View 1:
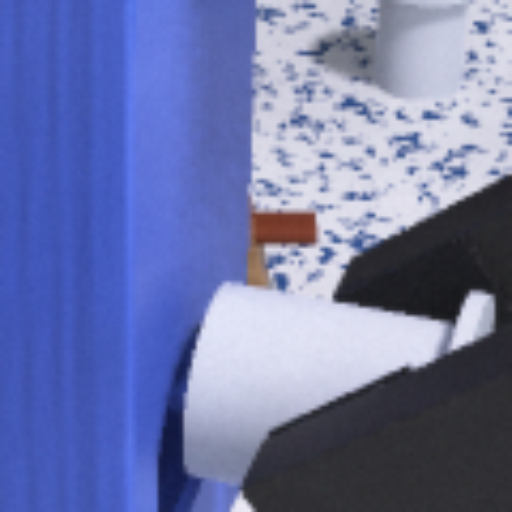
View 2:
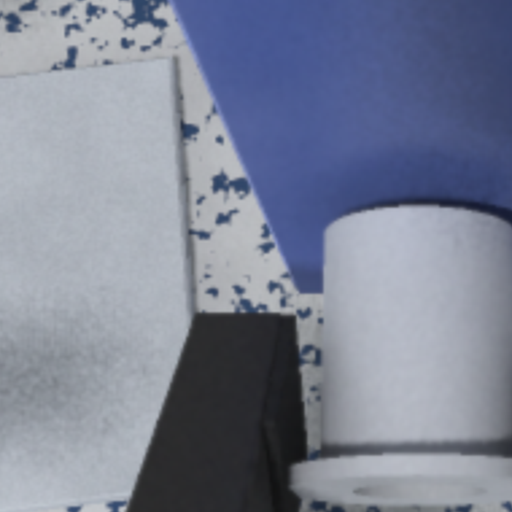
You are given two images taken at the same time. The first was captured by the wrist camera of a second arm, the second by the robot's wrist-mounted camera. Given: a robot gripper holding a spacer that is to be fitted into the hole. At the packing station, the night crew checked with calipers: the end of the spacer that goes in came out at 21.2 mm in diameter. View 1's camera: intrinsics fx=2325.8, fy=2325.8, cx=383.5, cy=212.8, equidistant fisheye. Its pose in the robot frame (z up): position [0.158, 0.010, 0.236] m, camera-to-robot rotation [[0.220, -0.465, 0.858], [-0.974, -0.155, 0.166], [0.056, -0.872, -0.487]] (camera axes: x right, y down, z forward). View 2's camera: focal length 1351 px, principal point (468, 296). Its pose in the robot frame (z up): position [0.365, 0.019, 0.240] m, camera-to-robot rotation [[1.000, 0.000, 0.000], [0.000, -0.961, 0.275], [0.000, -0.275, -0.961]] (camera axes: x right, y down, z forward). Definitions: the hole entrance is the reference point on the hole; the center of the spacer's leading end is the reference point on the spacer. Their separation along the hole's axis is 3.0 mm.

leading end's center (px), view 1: (210, 379)
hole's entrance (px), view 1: (189, 428)
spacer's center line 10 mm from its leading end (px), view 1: (300, 396)
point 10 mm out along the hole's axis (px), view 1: (276, 444)
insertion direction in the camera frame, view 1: [-0.97, -0.15, 0.17]
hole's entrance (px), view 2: (442, 235)
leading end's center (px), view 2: (420, 236)
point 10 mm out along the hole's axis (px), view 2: (442, 317)
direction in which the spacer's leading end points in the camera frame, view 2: [-0.01, -0.97, 0.25]
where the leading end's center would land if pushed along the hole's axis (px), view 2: (421, 211)
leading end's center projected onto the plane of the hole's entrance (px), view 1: (184, 374)
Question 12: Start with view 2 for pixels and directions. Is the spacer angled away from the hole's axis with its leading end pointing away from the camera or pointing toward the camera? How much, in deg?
toward, 1 deg
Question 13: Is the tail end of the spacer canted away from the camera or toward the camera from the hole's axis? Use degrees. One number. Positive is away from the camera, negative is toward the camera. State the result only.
+1
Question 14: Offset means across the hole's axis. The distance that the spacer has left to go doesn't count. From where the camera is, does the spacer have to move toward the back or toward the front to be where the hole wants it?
back
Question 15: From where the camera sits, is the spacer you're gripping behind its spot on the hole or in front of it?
In front
